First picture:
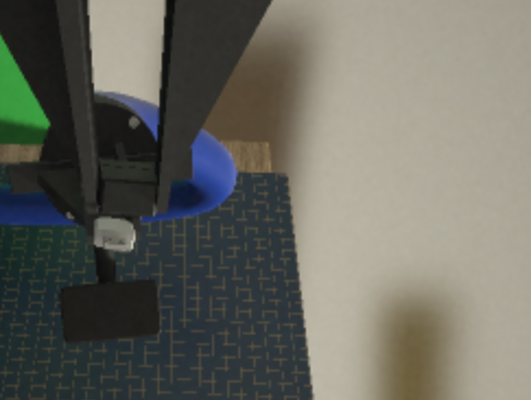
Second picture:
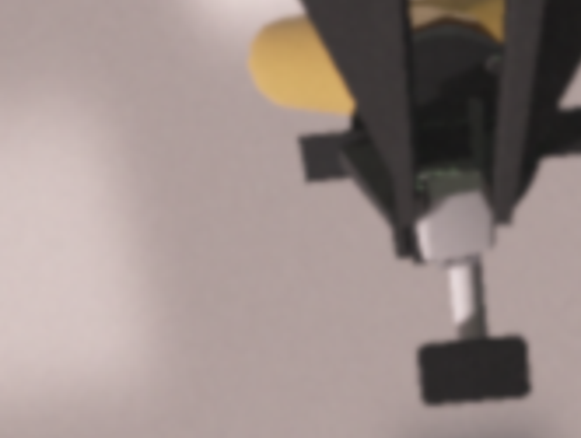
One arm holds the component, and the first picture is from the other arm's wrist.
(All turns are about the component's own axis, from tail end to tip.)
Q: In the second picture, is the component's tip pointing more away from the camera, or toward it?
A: Away

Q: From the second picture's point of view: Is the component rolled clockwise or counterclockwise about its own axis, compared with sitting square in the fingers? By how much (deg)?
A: Counterclockwise, 12°

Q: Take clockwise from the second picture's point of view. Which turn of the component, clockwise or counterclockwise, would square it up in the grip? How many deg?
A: Clockwise, 12°

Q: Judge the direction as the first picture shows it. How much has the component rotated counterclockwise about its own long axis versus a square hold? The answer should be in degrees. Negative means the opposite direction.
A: -12
